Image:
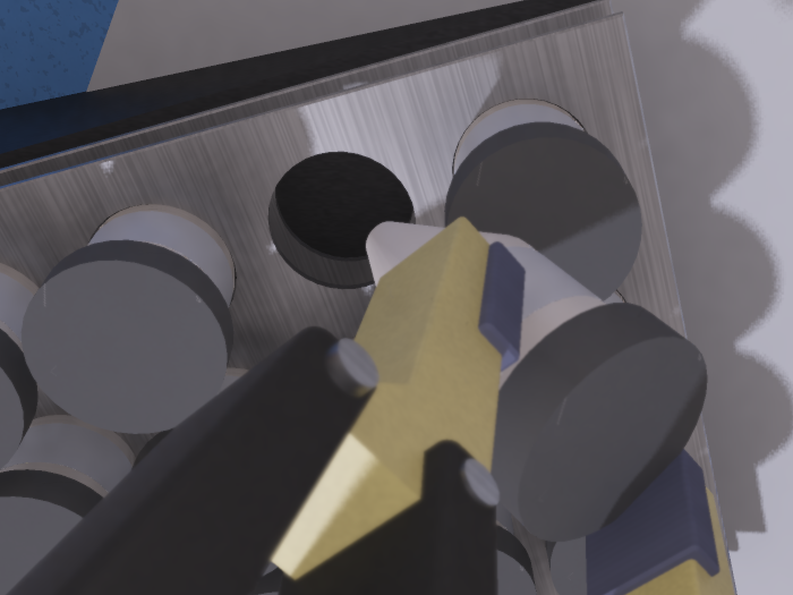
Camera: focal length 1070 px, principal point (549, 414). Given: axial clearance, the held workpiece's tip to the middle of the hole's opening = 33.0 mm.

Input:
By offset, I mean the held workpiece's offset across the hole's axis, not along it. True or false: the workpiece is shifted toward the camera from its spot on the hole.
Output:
True

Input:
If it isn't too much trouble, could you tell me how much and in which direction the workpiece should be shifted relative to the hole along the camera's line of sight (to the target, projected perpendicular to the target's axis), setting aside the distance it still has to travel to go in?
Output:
10.5 mm away from the camera

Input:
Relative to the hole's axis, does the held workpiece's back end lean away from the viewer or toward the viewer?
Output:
away

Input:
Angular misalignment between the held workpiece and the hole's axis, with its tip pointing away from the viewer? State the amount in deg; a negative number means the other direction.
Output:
-6.8

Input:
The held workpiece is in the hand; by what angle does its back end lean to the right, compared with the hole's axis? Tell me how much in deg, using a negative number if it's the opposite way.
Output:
+32.8

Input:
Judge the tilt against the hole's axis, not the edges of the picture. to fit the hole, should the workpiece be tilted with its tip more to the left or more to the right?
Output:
right
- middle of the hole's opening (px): (342, 222)
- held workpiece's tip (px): (384, 240)
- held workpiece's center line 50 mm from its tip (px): (584, 415)
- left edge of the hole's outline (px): (268, 215)
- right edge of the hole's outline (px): (415, 230)
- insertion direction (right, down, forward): [-0.12, -0.52, 0.85]
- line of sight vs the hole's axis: 21.3 degrees
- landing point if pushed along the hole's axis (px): (385, 173)
